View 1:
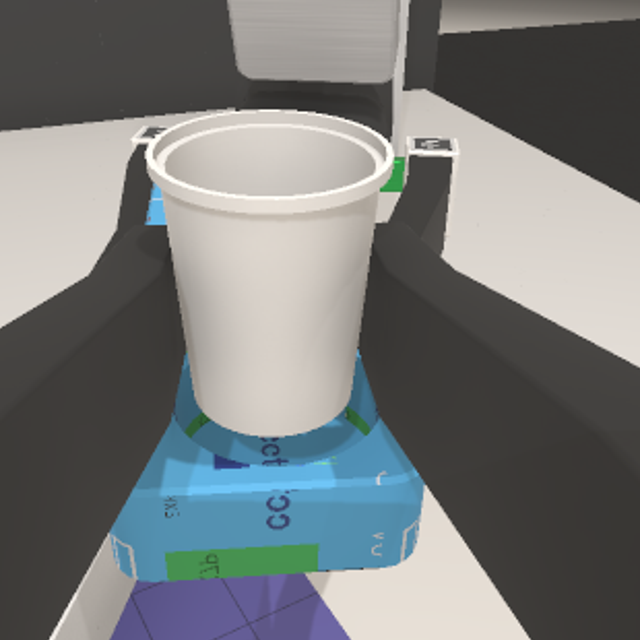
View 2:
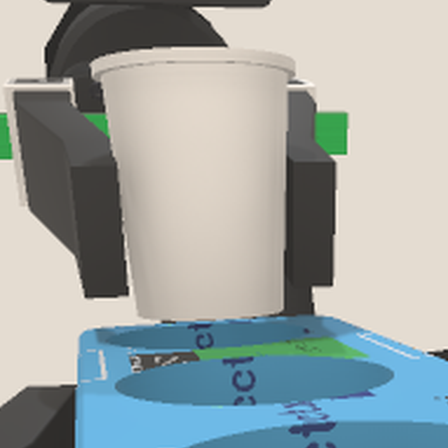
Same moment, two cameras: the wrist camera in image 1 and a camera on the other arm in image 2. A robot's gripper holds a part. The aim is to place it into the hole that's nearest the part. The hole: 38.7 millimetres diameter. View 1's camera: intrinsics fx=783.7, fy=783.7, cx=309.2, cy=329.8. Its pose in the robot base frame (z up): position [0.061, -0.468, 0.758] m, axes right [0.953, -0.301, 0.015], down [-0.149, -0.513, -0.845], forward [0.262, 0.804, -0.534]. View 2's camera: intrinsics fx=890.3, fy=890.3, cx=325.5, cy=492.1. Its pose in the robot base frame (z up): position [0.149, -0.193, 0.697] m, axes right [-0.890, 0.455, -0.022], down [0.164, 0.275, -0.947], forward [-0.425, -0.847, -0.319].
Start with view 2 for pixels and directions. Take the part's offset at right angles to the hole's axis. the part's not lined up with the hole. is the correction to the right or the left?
to the left
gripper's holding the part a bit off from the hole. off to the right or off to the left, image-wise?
to the right
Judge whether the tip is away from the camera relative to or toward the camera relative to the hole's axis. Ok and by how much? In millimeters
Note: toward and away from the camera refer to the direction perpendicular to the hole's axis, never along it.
Away, 2.7 mm
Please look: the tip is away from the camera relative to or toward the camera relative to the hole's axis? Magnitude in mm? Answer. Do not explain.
Away, 2.7 mm
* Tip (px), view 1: (273, 384)
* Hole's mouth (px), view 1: (278, 392)
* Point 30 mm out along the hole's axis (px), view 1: (277, 246)
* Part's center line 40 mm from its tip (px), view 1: (270, 172)
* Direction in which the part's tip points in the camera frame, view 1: [-0.02, 0.83, 0.55]
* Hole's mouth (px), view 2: (208, 334)
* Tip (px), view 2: (211, 312)
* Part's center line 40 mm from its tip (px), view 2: (196, 87)
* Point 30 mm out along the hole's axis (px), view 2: (197, 168)
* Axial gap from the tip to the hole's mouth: 3.9 mm
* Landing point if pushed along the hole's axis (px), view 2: (212, 332)
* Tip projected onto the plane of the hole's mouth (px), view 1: (273, 401)
